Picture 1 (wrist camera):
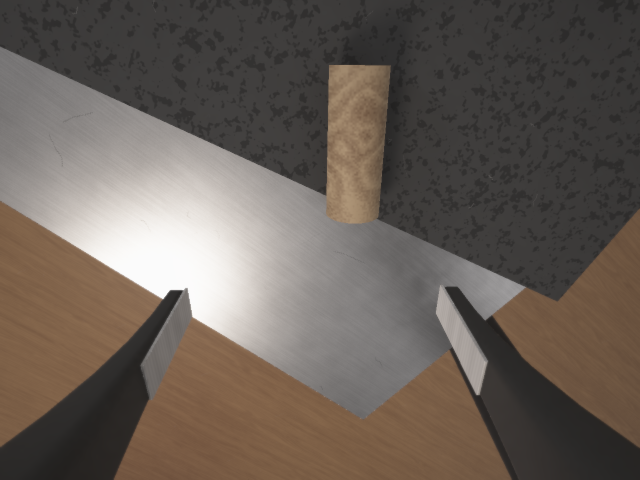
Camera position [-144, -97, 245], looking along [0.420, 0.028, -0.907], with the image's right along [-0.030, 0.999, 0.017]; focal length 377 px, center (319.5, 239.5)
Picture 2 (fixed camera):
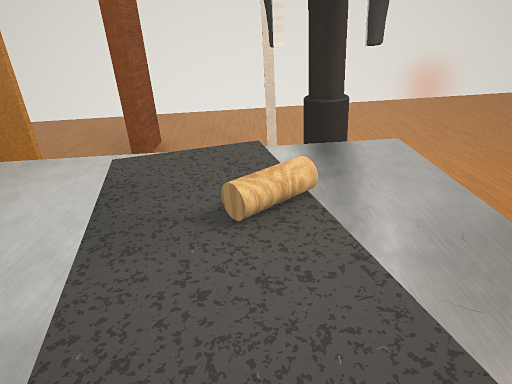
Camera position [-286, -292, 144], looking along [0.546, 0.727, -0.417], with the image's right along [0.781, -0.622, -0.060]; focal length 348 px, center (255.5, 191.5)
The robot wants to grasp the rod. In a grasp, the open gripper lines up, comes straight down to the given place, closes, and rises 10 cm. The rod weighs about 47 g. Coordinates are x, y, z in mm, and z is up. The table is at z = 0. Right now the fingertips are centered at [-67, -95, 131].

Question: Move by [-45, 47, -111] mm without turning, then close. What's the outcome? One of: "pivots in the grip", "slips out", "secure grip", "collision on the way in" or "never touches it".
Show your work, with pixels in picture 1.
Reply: Open fingertips: [320, 128] and [472, 127]
Their height above the table: 20 mm
Way in: clear.
The fingers overlap it by 14 mm from their tips.
Width at the pads: 33 mm
Once gripped, the pads press on it about 15° from head-on.
Weight: about 47 g
Center of mass: [355, 145], 11 mm horizontally from the middle of where it's gripped
The pads can hold that.
Answer: secure grip

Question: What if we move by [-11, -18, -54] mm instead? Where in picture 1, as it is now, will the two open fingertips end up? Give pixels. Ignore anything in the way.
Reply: [182, 216] and [369, 215]

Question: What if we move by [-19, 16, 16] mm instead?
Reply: [222, 278] and [517, 275]
